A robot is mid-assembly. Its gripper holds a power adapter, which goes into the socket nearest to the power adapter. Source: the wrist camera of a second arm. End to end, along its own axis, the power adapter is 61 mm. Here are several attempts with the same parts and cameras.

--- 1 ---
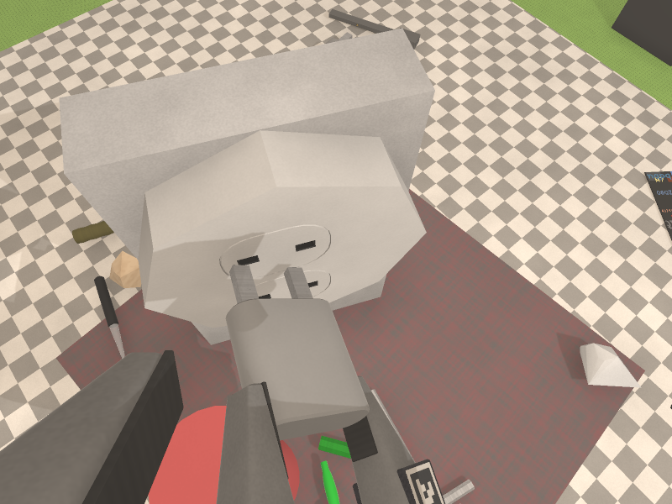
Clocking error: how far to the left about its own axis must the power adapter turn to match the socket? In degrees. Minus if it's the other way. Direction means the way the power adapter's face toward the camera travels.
31.5
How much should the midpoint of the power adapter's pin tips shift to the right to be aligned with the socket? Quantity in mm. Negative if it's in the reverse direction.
5
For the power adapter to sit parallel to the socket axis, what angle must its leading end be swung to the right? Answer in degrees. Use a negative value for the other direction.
2.3
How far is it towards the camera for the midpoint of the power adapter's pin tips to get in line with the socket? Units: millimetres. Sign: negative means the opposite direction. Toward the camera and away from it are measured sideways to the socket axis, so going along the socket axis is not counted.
2
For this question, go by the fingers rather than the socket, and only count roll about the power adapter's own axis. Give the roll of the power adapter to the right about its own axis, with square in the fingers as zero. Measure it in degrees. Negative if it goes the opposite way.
-15.1
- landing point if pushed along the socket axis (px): (264, 259)
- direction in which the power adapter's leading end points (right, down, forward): [-0.33, -0.77, 0.55]

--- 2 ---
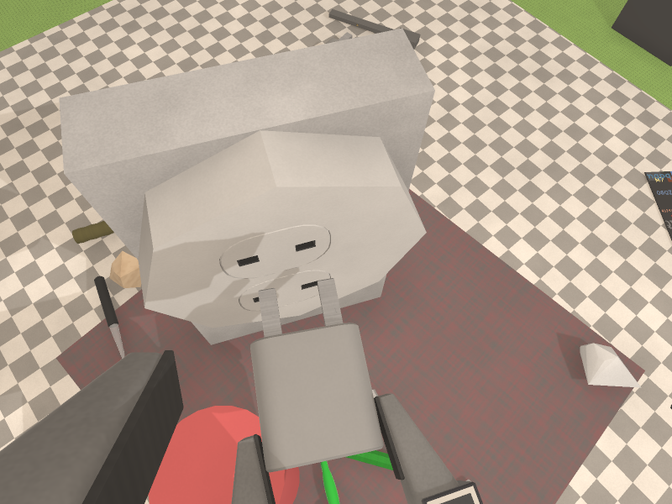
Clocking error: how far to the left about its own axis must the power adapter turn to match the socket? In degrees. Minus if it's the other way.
1.2
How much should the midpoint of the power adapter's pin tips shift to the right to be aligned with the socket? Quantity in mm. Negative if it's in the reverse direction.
-4
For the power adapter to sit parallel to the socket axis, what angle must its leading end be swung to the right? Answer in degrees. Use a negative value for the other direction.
-6.0
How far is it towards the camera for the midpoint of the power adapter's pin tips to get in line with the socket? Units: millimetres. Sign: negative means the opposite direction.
4
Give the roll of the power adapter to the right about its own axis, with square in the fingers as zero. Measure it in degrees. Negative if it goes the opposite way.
-0.2
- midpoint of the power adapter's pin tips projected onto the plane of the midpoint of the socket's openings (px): (287, 255)
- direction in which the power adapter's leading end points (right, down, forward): [-0.19, -0.91, 0.36]

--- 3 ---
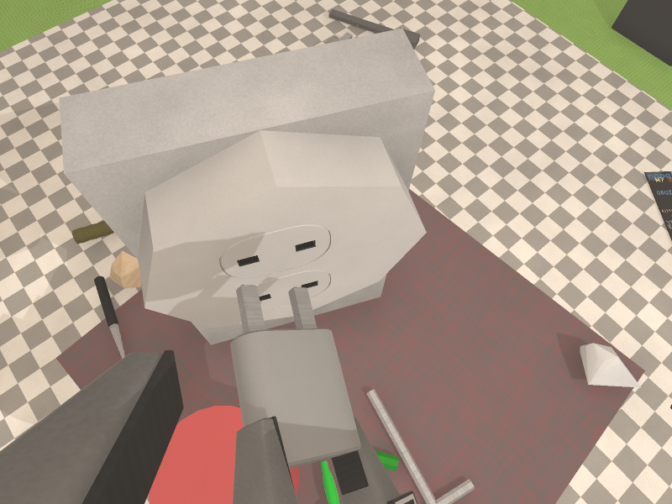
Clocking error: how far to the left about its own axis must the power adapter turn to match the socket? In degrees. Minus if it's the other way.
36.2
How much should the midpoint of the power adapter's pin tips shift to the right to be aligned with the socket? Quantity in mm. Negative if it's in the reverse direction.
5
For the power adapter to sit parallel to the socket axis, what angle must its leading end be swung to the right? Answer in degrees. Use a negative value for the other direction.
-2.6
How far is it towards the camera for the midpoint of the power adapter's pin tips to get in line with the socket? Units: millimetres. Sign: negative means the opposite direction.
3
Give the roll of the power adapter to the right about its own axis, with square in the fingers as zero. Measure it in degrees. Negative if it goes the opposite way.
-19.9
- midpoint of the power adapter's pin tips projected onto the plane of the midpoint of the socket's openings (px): (265, 260)
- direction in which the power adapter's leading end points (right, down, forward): [-0.25, -0.88, 0.41]

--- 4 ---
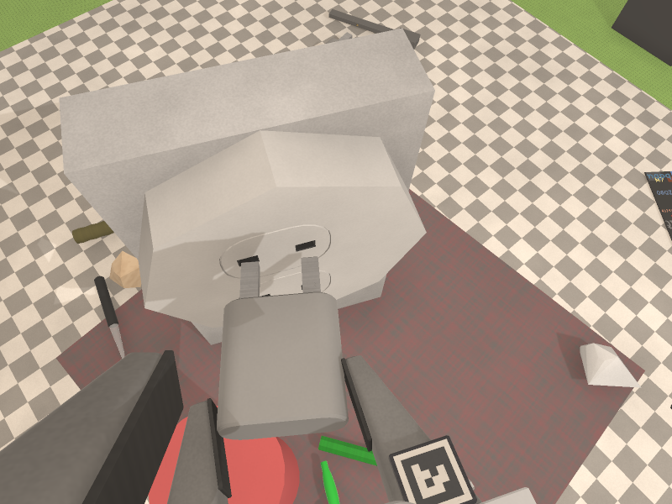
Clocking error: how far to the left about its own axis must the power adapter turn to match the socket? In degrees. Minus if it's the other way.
0.0
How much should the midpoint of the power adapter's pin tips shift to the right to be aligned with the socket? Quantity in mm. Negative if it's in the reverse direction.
0
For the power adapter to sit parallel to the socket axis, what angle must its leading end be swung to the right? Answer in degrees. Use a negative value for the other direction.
-11.7
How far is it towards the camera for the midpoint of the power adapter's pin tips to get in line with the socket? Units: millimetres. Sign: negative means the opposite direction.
0
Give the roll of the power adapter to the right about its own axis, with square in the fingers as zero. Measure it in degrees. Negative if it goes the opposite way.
1.1
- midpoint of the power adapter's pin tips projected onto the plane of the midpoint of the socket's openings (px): (278, 253)
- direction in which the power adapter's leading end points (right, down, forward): [-0.08, -0.81, 0.59]

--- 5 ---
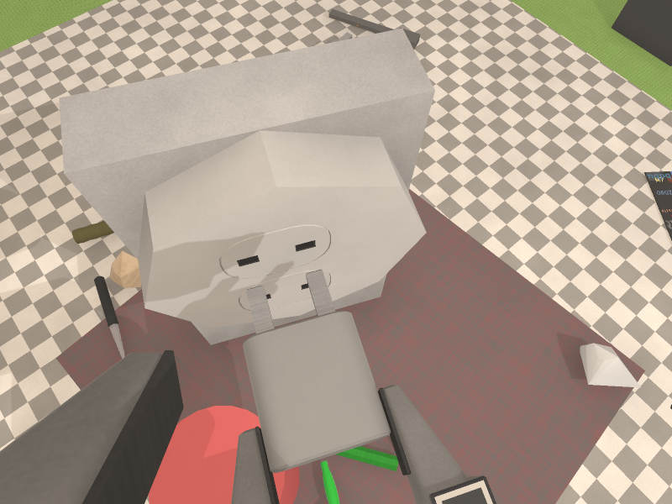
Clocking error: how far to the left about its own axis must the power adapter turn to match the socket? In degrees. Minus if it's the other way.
0.0
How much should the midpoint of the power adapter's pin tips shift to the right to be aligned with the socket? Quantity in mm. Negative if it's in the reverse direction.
0
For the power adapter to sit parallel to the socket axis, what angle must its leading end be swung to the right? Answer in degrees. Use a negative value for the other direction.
0.0
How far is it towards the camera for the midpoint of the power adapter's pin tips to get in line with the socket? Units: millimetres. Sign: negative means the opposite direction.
0
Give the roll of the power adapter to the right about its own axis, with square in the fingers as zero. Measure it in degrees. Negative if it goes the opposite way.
0.0
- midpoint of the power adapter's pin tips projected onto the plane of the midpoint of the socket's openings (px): (277, 253)
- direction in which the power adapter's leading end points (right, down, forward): [-0.29, -0.86, 0.42]

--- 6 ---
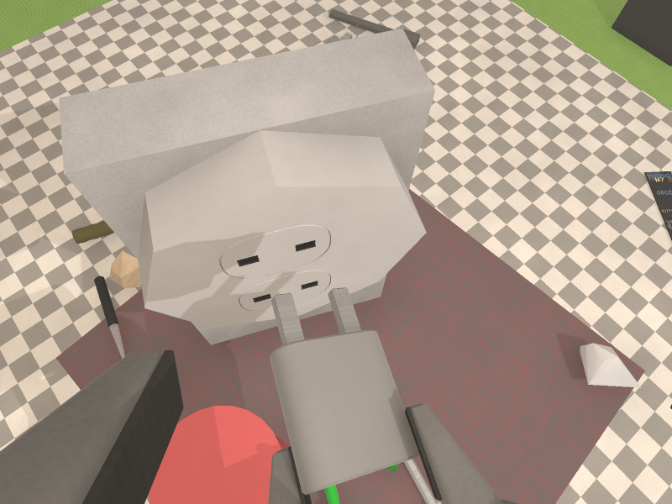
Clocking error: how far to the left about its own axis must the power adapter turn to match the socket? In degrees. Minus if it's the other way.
24.2
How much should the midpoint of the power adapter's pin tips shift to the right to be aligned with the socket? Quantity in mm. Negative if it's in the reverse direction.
-8
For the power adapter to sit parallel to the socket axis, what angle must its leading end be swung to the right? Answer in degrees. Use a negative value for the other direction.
0.0
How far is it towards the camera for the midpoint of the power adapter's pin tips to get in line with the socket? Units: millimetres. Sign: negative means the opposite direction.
-3
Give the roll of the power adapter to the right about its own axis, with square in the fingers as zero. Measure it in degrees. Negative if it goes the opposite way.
31.0
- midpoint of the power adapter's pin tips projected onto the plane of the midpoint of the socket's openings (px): (295, 244)
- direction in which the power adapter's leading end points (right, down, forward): [-0.29, -0.86, 0.42]

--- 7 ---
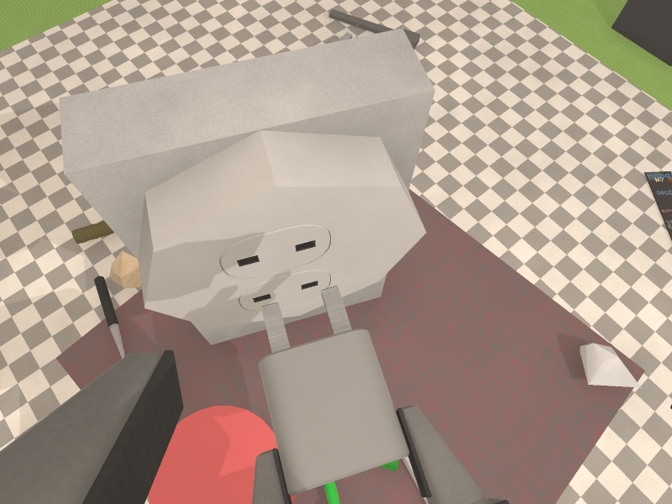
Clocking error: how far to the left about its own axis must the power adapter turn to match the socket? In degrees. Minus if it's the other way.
0.0
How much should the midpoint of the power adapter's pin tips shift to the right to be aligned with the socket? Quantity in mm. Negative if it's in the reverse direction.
-4
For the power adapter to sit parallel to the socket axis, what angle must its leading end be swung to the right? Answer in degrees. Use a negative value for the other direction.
0.0
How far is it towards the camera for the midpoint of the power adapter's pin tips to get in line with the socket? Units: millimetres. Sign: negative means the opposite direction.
1
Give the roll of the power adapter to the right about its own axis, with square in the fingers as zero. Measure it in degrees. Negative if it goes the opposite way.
0.0
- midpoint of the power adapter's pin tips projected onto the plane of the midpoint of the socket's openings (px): (286, 251)
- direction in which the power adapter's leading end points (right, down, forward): [-0.29, -0.86, 0.42]

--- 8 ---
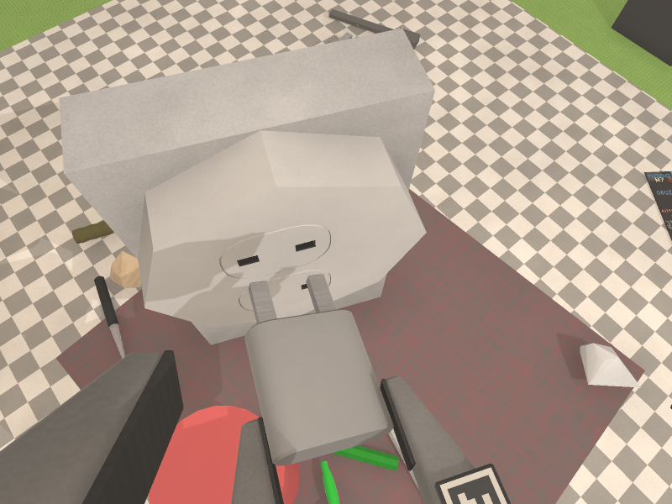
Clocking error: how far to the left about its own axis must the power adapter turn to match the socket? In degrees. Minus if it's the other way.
17.3
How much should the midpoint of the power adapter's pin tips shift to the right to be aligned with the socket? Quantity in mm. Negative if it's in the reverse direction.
-1
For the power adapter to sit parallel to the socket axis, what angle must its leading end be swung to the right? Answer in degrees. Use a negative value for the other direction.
1.0
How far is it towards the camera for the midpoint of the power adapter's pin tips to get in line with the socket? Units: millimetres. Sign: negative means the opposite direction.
2
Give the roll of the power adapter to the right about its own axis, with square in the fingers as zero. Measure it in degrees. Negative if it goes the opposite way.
17.2
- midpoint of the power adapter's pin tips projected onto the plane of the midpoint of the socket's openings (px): (279, 255)
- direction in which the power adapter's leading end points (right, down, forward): [-0.30, -0.80, 0.52]
